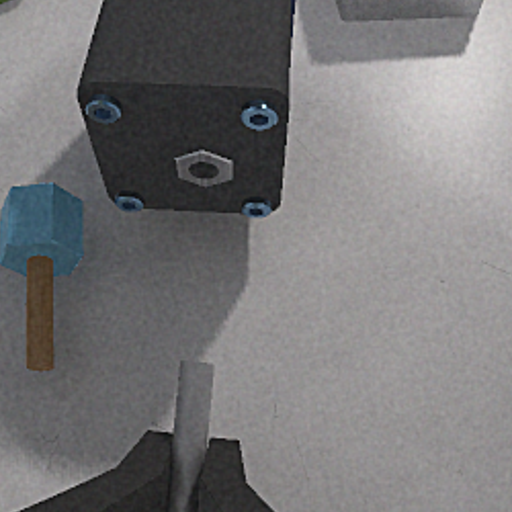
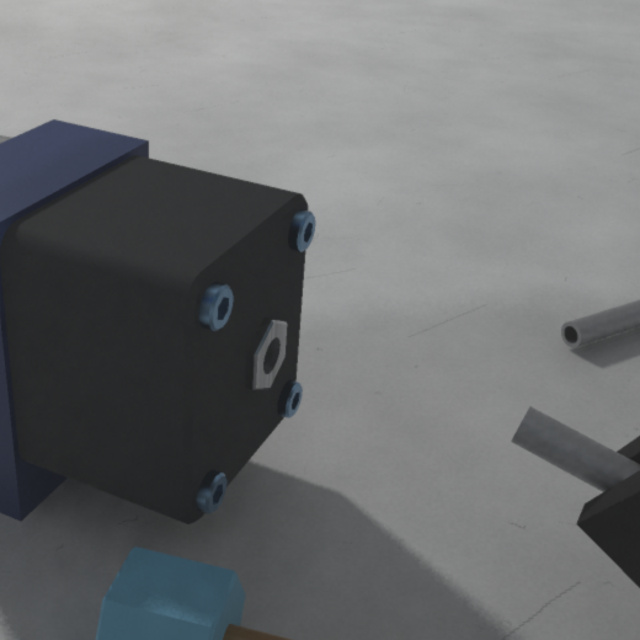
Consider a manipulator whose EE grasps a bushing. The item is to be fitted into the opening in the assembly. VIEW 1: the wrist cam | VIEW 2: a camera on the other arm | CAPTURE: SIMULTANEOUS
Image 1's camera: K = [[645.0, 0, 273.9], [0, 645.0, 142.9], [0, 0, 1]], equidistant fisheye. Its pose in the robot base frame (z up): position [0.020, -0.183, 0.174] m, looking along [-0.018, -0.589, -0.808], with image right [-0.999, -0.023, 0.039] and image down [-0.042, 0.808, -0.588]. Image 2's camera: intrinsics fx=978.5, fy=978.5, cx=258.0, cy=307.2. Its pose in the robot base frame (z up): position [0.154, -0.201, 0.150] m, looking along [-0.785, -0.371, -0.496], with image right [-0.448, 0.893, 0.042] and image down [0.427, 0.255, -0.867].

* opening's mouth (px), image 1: (203, 170)
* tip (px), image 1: (197, 362)
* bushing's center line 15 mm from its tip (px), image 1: (189, 446)
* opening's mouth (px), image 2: (271, 355)
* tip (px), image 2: (520, 423)
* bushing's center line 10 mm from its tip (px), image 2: (583, 457)
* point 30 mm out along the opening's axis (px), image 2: (450, 410)
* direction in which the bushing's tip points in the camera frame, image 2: [-0.84, -0.46, 0.29]
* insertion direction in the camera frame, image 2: [-0.89, -0.26, 0.37]
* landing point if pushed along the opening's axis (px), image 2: (277, 350)
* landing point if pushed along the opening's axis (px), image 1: (213, 171)
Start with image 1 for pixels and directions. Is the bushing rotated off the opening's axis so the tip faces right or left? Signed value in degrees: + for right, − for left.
1
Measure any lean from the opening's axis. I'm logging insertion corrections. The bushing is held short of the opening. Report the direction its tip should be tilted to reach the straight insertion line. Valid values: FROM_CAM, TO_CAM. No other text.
FROM_CAM
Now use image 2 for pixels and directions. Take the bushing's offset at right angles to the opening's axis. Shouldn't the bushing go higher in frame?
No
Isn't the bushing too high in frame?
Yes
